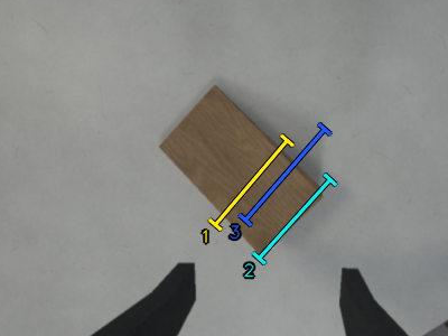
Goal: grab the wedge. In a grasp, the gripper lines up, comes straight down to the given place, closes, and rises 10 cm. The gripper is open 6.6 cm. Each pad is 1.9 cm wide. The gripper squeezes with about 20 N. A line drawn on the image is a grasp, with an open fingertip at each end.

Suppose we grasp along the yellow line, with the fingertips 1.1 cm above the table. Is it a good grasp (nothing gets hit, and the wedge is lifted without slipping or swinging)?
Yes
